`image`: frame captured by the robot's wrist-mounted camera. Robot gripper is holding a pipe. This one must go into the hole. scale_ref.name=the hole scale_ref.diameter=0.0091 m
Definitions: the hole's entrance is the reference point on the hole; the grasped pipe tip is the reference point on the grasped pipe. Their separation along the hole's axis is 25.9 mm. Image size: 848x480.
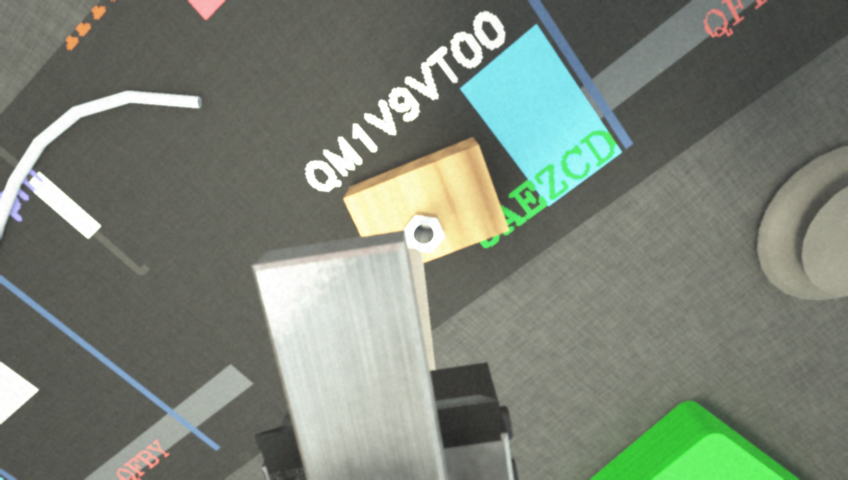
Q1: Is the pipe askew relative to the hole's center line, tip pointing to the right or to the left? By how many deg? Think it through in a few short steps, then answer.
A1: Tip at [411, 257]
10 mm back along its center line: [412, 269]
If it were straight, that would be at [411, 268]
The difference has a component of 0.9 px to the right
At about 2.89 px/mm, that's 0.9 / 2.89 = 0.3 mm
Its back end leans asin(0.3 / 10) = 2° that way, so its tip points to the left
=> Left, 2°
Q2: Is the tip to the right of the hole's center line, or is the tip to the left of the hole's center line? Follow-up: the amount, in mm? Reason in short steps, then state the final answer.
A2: Tip at [411, 257], hole at [423, 234]
Gap along the axis ≈ 25.9 mm
Pushed straight in, it lands at [412, 233]
Its miss has a component of 11.6 px to the left
Scale that way ≈ 2.4 px/mm
Offset = 11.6 / 2.4 = 4.8 mm
=> Left, 4.8 mm
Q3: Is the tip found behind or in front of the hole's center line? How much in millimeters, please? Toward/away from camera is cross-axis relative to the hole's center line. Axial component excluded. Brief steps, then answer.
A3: Tip at [411, 257], hole at [423, 234]
Gap along the axis ≈ 25.9 mm
Pushed straight in, it lands at [412, 233]
Its miss has a component of 1.4 px toward the viewer
Scale that way ≈ 2.25 px/mm
Offset = 1.4 / 2.25 = 0.6 mm
=> In front, 0.6 mm
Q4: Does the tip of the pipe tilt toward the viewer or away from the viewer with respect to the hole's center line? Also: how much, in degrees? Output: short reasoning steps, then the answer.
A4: Tip at [411, 257]
10 mm back along its center line: [412, 269]
If it were straight, that would be at [411, 268]
The difference has a component of 0.8 px away from the viewer
At about 2.63 px/mm, that's 0.8 / 2.63 = 0.3 mm
Its back end leans asin(0.3 / 10) = 2° that way, so its tip points toward the viewer
=> Toward, 2°
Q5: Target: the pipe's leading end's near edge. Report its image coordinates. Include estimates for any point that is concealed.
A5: [411, 247]
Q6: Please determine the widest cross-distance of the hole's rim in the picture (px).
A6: 22 px
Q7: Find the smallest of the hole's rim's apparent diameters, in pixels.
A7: 20 px
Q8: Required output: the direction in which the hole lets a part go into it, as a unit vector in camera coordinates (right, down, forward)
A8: [-0.01, -0.36, 0.93]
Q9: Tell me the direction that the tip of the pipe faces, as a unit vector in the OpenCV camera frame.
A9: [-0.04, -0.39, 0.92]
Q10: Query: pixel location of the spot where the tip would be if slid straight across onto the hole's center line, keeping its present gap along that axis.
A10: [424, 258]
